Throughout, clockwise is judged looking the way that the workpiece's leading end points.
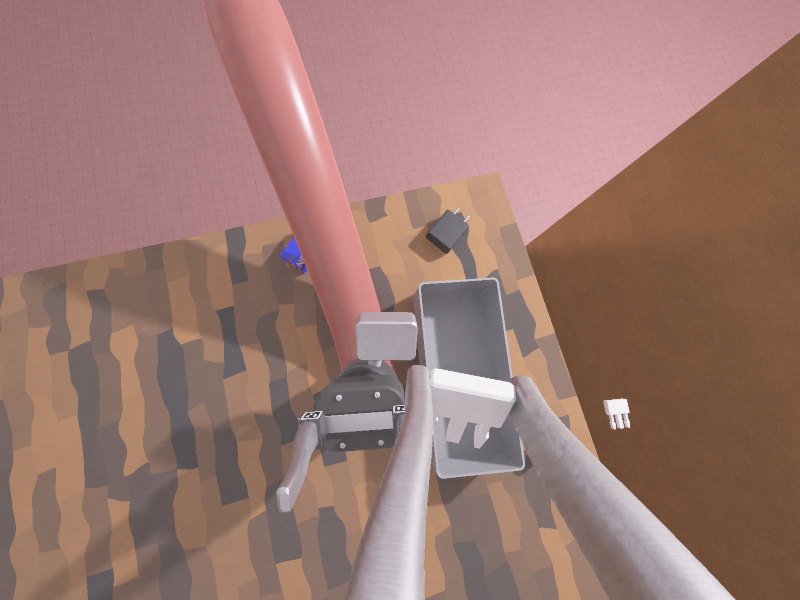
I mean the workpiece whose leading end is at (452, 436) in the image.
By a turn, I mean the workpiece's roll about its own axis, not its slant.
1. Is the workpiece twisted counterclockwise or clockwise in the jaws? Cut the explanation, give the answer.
clockwise
